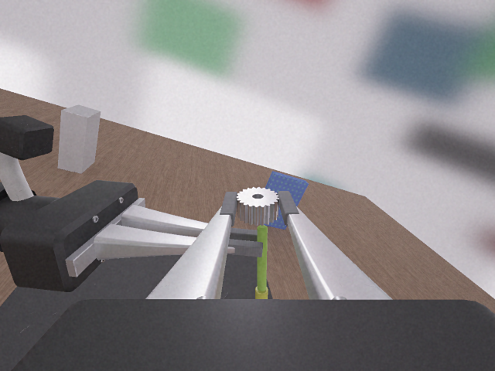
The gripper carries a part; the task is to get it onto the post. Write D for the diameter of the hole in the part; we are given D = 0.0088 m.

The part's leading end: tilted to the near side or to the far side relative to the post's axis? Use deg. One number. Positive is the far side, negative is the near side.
3.7
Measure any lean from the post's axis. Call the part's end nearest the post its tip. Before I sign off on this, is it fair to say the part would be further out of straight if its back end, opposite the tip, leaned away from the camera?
No
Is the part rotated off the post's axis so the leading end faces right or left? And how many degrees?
left, 0.6 degrees
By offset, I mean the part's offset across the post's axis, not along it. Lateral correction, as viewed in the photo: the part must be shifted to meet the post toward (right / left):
Right
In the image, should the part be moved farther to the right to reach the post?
Yes
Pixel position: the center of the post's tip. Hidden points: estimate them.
(262, 226)
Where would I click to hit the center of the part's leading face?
(257, 214)
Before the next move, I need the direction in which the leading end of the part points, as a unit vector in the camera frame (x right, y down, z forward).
[0.01, 0.91, 0.42]
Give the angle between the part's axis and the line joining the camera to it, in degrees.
58.8 degrees
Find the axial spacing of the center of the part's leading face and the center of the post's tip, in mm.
10.6 mm
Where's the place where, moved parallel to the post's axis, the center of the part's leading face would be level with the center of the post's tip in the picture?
(257, 226)
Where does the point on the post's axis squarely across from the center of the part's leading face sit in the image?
(262, 214)
